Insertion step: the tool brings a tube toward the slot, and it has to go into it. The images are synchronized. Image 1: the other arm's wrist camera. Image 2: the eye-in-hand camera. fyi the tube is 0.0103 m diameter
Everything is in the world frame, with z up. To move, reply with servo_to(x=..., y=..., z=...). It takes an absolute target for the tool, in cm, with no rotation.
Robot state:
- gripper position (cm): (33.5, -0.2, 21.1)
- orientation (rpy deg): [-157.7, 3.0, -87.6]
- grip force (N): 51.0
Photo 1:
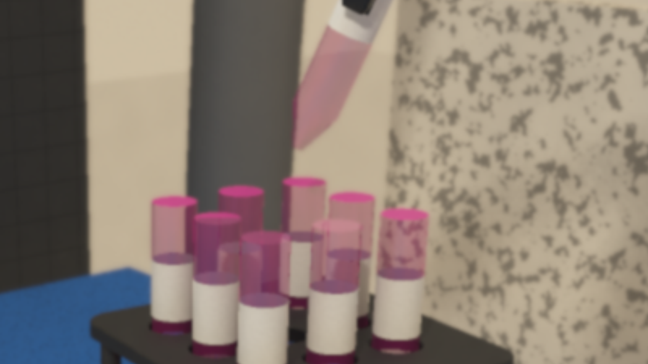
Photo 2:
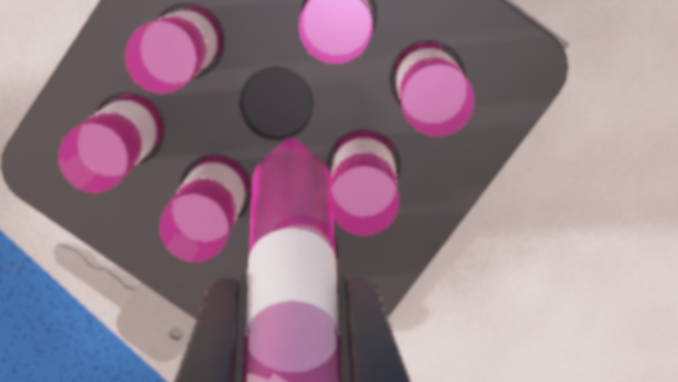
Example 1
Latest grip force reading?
51.0 N
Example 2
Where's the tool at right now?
(33.5, -0.2, 21.1)
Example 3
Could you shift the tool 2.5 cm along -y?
servo_to(x=33.5, y=-2.7, z=21.1)
